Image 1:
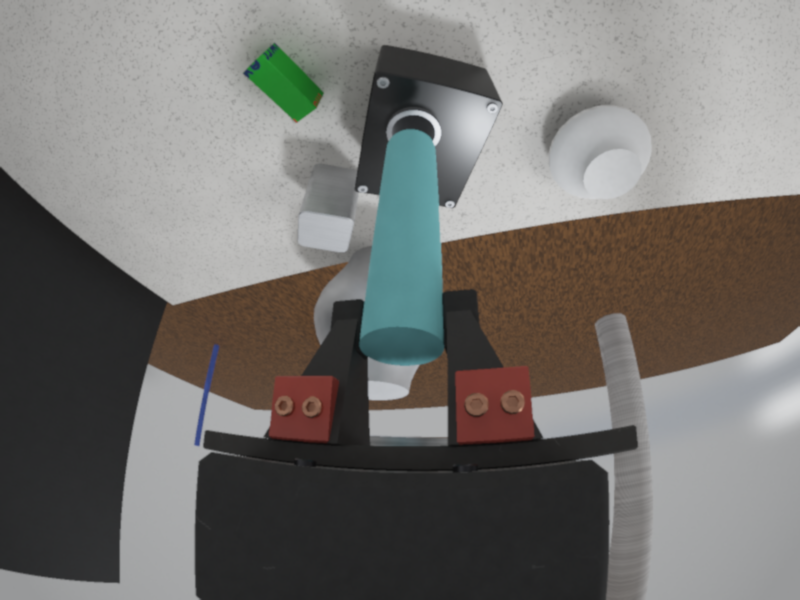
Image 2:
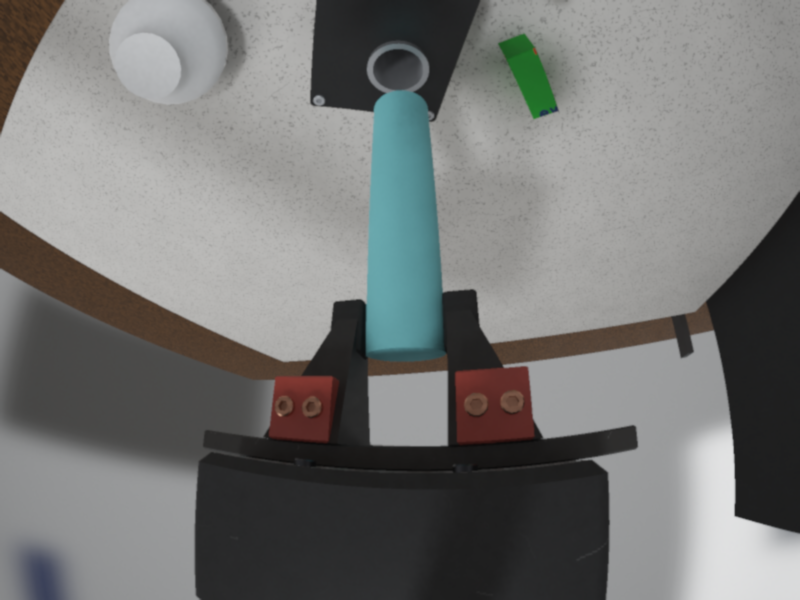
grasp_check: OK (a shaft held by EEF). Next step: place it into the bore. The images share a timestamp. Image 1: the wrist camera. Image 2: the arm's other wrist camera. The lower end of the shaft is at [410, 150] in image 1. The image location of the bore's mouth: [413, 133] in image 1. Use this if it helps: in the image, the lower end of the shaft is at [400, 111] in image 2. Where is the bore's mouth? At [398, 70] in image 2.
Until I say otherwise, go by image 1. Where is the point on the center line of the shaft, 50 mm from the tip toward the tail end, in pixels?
[407, 216]
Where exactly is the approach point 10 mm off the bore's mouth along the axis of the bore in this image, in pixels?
[413, 142]
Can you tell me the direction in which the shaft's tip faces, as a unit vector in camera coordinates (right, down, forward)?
[0.05, -0.82, 0.58]
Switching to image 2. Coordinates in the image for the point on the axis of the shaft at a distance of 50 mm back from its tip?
[402, 199]
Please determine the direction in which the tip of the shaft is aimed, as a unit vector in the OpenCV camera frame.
[-0.01, -0.94, 0.33]
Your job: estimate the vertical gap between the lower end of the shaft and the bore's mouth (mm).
27.5 mm
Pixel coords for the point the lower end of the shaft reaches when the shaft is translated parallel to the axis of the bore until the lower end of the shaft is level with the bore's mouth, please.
[401, 81]
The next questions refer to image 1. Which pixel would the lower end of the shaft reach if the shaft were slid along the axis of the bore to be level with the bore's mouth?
[411, 122]
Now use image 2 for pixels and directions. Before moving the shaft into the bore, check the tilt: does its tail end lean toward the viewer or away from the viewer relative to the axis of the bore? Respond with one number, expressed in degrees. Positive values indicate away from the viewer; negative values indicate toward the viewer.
5
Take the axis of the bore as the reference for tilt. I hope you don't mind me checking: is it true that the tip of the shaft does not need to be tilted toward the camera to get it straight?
Yes
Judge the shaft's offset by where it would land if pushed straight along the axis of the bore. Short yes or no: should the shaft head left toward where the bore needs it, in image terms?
Yes
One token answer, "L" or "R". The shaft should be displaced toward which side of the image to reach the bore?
L
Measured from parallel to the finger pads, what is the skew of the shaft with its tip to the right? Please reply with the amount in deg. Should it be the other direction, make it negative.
0
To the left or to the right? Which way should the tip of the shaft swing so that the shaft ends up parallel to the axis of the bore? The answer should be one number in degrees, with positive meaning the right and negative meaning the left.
1
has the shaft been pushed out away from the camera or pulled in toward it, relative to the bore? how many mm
pushed out away from the camera, 6.9 mm
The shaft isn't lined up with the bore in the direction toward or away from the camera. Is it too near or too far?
Too far
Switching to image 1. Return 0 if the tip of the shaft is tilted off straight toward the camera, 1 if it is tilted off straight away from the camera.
1
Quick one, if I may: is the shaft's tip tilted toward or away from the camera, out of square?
Away
